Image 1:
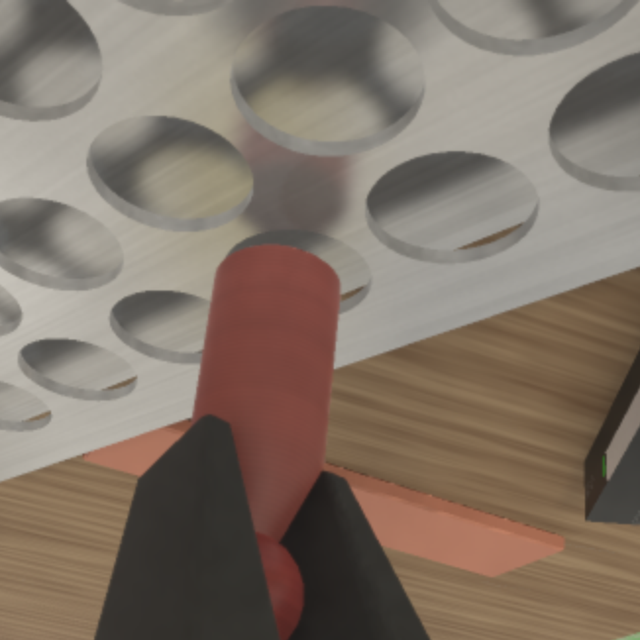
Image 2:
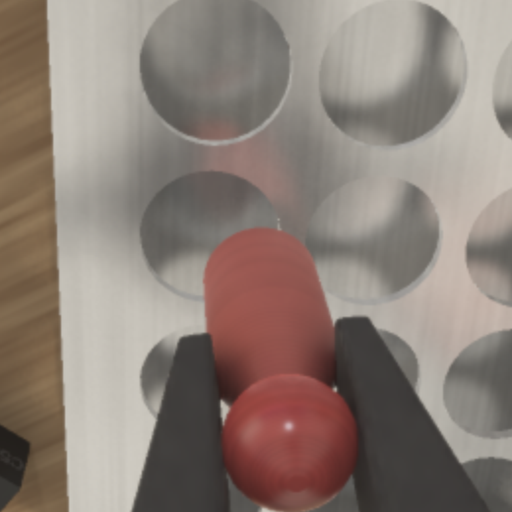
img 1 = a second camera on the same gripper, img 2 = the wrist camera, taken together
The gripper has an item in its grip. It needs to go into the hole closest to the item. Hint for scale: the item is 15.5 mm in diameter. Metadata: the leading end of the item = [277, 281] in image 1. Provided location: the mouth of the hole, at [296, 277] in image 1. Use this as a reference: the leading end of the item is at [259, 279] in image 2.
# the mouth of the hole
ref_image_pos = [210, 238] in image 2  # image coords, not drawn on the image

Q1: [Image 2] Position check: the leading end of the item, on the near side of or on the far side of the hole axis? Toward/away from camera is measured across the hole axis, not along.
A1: Far side

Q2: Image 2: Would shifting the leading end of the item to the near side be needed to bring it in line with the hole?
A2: Yes

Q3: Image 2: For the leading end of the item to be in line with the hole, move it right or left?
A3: Left

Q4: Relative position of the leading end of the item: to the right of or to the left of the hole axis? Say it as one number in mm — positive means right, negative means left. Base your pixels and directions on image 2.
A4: 6
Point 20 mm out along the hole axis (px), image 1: [280, 411]
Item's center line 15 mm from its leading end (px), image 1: [264, 388]
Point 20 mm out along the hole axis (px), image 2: [215, 300]
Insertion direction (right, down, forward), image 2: [-0.07, -0.47, 0.88]
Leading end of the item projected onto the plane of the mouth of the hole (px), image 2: [256, 261]
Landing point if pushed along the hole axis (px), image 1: [283, 242]

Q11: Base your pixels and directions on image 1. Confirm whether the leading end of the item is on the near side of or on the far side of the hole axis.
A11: Near side
